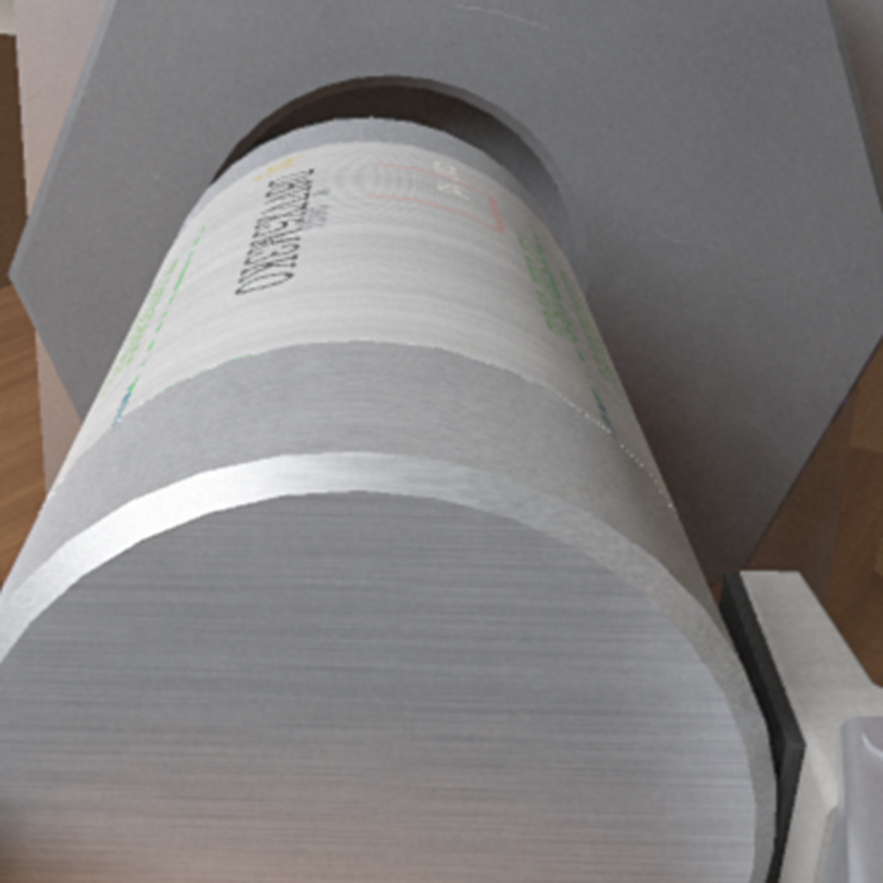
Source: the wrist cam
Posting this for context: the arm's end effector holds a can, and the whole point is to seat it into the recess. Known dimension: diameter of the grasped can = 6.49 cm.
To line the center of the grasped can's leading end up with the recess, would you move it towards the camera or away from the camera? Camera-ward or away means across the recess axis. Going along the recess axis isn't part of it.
away

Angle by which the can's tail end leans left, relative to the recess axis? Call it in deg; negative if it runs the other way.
0

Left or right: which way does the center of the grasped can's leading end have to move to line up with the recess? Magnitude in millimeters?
3.5 mm right

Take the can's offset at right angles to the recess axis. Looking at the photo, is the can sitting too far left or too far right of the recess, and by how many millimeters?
Too far left, 3.5 mm
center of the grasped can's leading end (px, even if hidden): (367, 322)
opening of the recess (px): (388, 277)
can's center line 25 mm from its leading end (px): (365, 377)
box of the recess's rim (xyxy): [202, 88, 576, 449]
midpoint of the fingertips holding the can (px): (358, 649)
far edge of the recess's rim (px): (387, 449)
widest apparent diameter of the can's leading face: 385 px
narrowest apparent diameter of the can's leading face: 365 px
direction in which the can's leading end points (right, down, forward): [0.01, -0.38, 0.93]
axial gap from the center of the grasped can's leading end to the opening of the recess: 30.7 mm
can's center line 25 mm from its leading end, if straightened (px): (365, 377)
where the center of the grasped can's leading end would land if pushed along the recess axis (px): (368, 269)
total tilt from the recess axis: 0°
